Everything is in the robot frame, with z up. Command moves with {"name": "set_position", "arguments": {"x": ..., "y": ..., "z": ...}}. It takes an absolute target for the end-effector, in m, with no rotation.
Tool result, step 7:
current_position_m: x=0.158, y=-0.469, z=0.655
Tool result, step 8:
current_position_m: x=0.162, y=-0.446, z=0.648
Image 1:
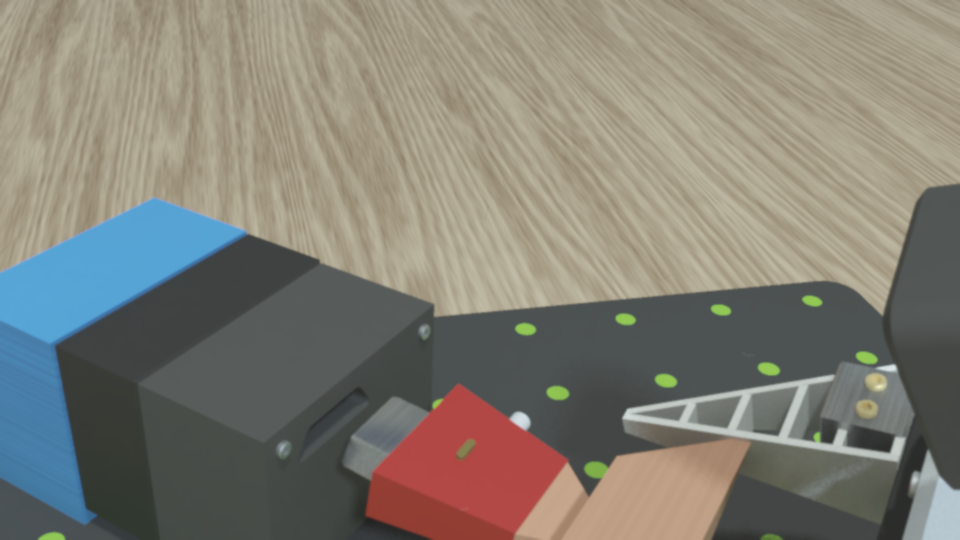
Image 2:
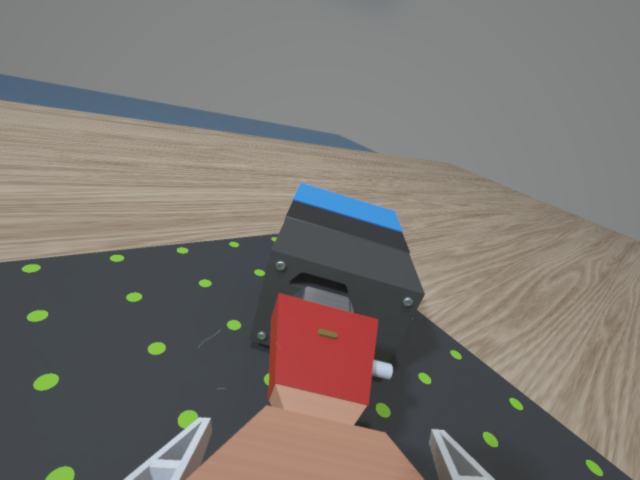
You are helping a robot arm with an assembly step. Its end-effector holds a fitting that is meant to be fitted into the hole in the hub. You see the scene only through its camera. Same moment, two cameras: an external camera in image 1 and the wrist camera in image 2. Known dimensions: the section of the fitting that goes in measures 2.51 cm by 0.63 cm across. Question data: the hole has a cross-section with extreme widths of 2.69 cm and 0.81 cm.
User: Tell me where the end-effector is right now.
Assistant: x=0.162, y=-0.446, z=0.648
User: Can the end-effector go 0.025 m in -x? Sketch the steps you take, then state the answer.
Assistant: Now at x=0.162, y=-0.446, z=0.648
Move by x=-0.025, y=0.000, z=0.000
x: 0.162 - 0.025 = 0.137
y: -0.446 + 0.000 = -0.446
z: 0.648 + 0.000 = 0.648
Answer: {"name": "set_position", "arguments": {"x": 0.137, "y": -0.446, "z": 0.648}}
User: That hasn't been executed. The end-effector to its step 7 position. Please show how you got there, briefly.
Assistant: Now at x=0.162, y=-0.446, z=0.648
Move by x=-0.004, y=-0.023, z=0.007
x: 0.162 - 0.004 = 0.158
y: -0.446 - 0.023 = -0.469
z: 0.648 + 0.007 = 0.655
Answer: {"name": "set_position", "arguments": {"x": 0.158, "y": -0.469, "z": 0.655}}
